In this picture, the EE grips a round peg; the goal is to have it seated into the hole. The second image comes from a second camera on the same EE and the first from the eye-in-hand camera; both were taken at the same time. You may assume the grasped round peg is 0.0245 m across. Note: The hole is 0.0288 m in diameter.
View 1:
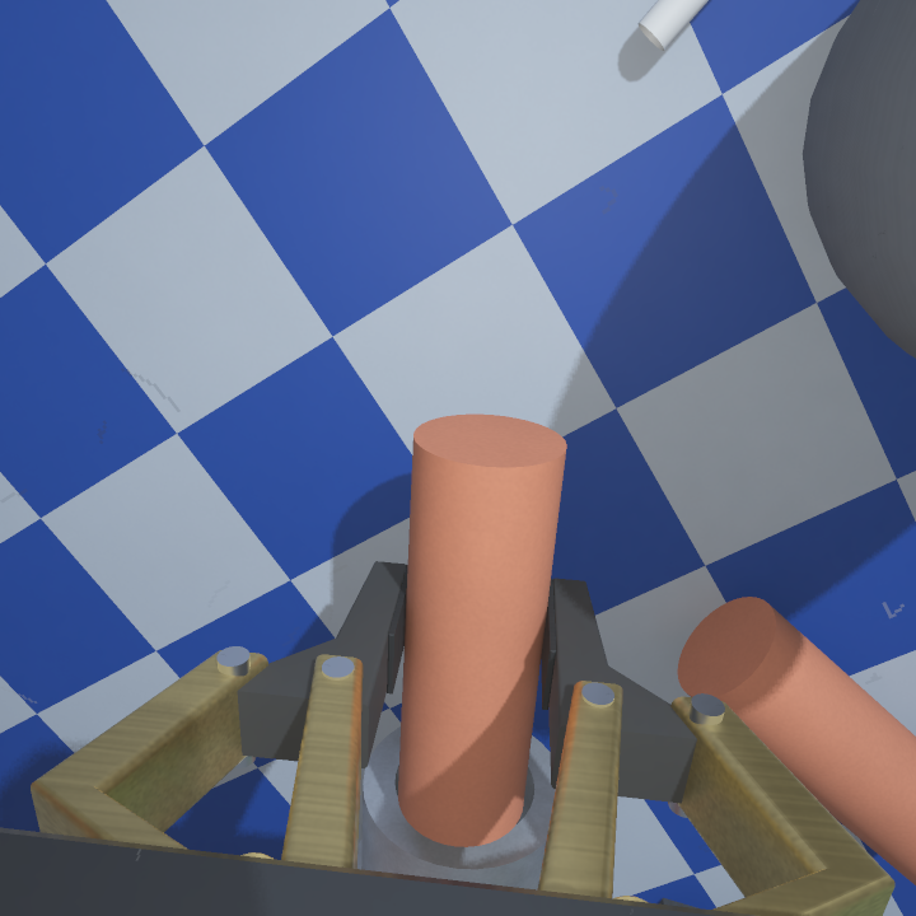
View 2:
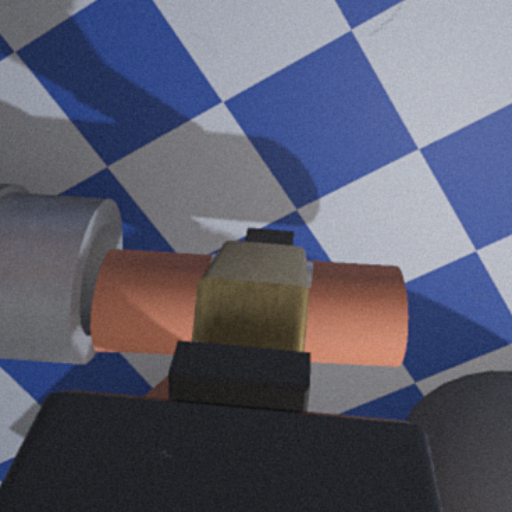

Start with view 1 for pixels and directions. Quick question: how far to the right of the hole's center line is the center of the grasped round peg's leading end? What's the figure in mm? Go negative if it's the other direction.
-1

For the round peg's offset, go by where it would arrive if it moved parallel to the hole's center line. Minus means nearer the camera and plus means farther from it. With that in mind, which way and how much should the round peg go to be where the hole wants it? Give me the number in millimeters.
+8 mm

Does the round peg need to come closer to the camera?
No.

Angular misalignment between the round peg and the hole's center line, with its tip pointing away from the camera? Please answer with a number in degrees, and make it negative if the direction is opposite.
-1
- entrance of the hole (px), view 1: [464, 781]
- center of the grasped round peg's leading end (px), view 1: [460, 795]
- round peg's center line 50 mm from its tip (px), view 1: [479, 570]
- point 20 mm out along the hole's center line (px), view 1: [471, 704]
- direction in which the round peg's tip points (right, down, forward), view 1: [-0.06, 0.93, 0.37]
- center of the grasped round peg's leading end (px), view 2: [106, 298]
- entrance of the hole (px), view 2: [99, 278]
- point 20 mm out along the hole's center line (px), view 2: [174, 283]
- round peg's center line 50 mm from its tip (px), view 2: [303, 309]
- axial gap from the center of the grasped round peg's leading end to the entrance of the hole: 4 mm
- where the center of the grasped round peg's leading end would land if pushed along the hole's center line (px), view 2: [89, 297]
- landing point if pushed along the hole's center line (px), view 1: [459, 811]

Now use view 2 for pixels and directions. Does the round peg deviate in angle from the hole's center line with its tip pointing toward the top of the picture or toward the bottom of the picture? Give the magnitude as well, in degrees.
down, 1°
